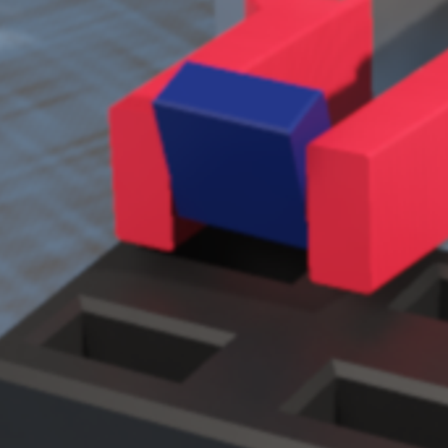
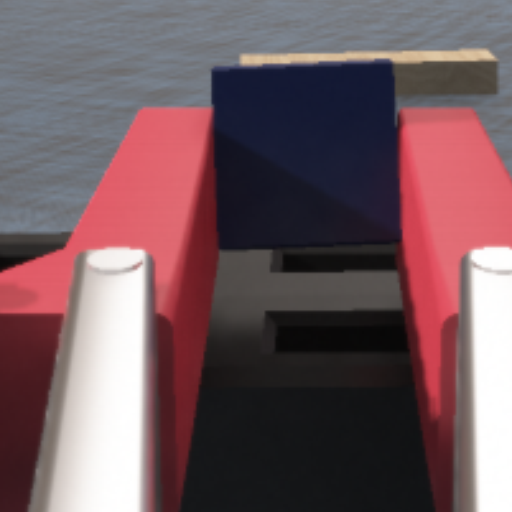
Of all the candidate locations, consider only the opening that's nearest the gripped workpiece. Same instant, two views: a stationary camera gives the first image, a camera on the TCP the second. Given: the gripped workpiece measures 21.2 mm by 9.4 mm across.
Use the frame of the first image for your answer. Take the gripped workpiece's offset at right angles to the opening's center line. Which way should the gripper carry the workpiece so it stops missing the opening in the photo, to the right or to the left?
It should carry it to the left.
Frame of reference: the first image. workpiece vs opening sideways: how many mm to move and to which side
3.4 mm, left
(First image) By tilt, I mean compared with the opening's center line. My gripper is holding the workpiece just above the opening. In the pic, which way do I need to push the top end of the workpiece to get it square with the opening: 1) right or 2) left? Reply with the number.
1
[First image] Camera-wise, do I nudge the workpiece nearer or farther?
farther
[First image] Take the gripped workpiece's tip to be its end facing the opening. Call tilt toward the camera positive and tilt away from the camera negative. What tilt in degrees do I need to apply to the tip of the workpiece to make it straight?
+13°
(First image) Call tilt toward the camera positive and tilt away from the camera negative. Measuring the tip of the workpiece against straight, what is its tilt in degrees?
-13°
